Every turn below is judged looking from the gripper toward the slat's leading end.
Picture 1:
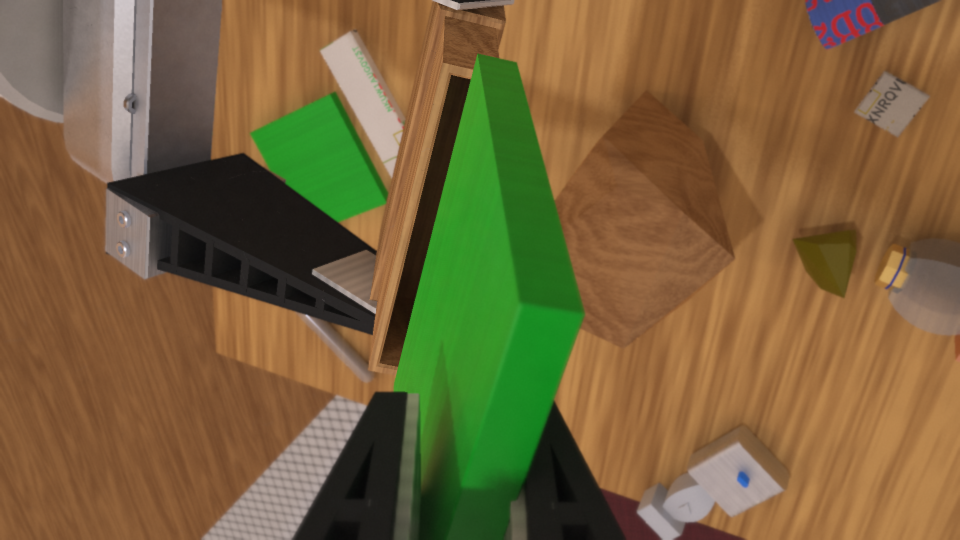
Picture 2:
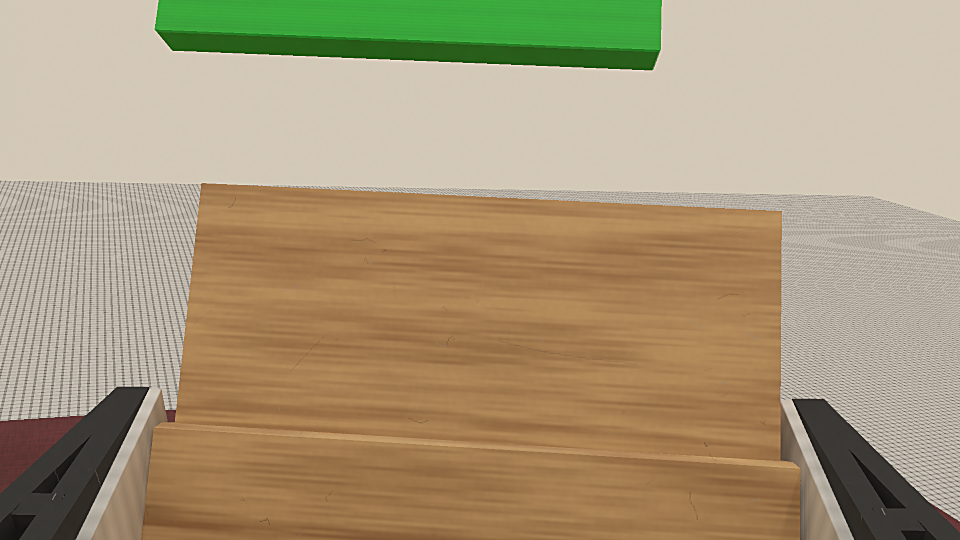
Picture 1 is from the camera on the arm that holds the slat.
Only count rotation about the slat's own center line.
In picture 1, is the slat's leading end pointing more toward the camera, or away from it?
Away
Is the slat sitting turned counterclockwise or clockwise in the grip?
Clockwise
